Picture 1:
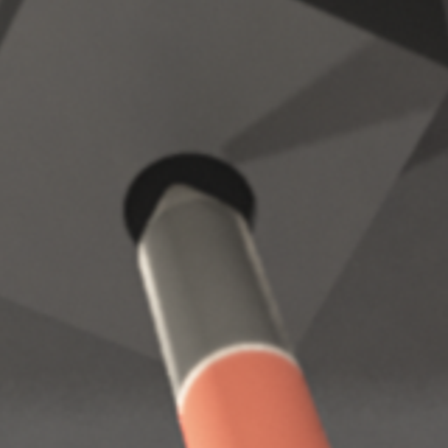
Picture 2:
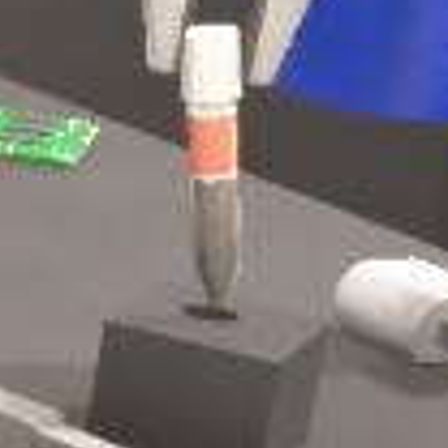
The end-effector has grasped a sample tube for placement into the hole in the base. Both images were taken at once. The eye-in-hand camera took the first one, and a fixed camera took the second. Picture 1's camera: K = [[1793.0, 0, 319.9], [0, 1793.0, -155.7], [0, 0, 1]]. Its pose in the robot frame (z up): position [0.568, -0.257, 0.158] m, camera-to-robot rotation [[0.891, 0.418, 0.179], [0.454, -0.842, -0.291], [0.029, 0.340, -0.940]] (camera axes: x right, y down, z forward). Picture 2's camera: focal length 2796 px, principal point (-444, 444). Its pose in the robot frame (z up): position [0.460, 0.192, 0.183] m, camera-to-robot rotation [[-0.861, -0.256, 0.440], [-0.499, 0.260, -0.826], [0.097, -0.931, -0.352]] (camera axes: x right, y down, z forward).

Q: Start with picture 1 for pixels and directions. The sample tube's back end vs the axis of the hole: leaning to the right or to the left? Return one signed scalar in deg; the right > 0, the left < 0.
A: 12

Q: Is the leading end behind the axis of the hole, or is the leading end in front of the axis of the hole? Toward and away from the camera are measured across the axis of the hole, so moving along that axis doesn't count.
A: in front

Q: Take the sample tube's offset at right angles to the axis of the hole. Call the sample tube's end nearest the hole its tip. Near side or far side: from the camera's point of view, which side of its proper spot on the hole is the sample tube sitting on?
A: Near side

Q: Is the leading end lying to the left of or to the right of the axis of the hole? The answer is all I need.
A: left
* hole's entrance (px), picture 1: (190, 211)
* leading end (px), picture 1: (178, 195)
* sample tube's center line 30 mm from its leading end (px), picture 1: (251, 426)
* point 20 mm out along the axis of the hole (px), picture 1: (179, 356)
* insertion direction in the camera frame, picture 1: [-0.03, -0.34, 0.94]
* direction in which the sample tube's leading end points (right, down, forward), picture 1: [-0.24, -0.34, 0.91]
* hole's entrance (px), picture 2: (209, 313)
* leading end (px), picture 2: (218, 307)
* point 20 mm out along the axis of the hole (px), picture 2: (228, 216)
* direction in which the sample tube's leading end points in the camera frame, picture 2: [0.11, 0.94, 0.33]
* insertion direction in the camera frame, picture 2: [-0.10, 0.93, 0.35]
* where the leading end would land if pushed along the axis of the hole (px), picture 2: (216, 318)
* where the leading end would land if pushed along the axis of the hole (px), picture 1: (179, 181)
